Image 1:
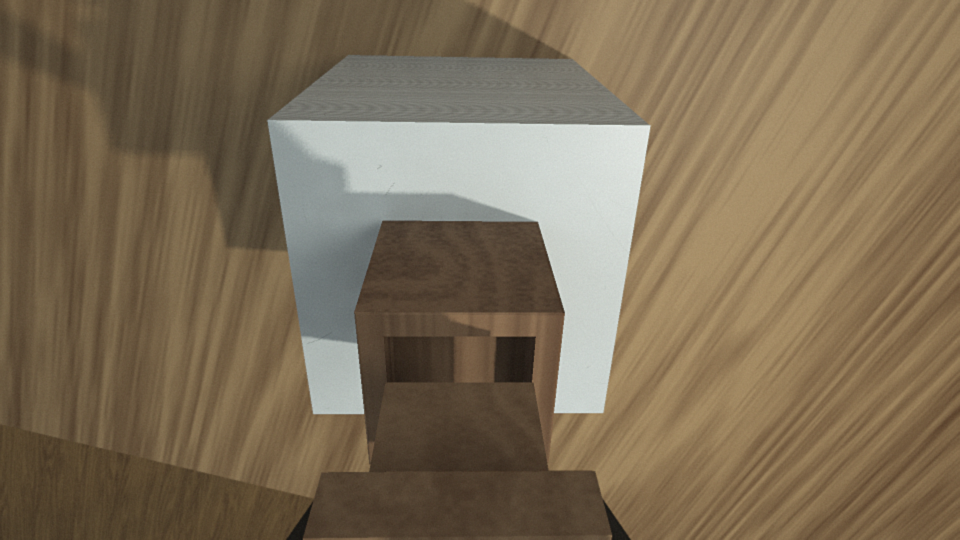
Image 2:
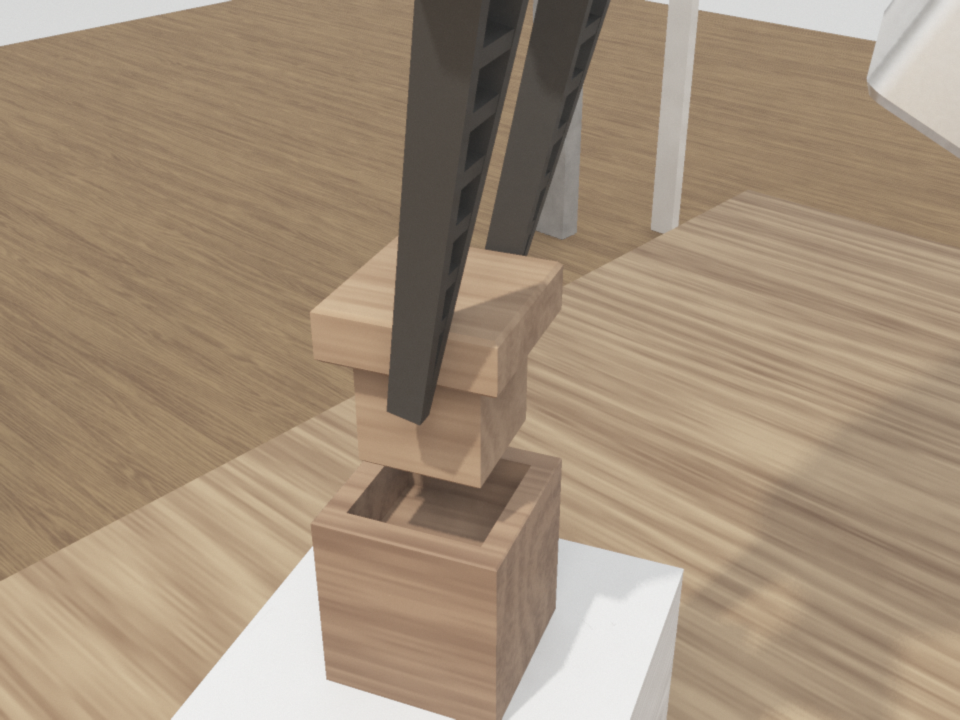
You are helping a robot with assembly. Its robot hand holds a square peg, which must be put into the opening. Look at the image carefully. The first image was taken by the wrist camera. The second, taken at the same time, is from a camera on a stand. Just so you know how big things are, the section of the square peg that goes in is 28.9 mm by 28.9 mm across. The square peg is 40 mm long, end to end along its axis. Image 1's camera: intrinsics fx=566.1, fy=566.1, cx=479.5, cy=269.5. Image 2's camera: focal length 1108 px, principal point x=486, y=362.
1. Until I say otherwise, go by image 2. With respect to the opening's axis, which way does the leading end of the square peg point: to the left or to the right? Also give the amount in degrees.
0°
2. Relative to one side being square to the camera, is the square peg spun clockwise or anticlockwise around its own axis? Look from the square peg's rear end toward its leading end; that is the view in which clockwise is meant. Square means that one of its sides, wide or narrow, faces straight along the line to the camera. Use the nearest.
Clockwise
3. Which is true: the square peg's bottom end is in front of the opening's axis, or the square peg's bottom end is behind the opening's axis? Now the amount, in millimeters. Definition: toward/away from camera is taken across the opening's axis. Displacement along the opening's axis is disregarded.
0.4 mm in front
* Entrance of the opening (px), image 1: x=459, y=395
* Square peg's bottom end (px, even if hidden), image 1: x=459, y=433
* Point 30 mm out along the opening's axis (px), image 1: x=459, y=504
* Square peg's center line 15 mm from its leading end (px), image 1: x=459, y=491
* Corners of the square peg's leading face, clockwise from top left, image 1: x=392, y=383, x=526, y=383, x=519, y=477, x=398, y=478
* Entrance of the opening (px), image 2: x=441, y=488
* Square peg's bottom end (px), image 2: x=444, y=443
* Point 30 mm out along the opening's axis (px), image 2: x=438, y=378
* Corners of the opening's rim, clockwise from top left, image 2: x=407, y=437, x=531, y=465, x=481, y=547, x=346, y=512
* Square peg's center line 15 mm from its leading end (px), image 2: x=443, y=386
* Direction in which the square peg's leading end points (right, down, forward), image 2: [0.00, 0.87, 0.50]
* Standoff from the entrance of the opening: 13.1 mm
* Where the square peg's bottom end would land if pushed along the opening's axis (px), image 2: x=446, y=489
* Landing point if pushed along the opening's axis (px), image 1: x=459, y=391
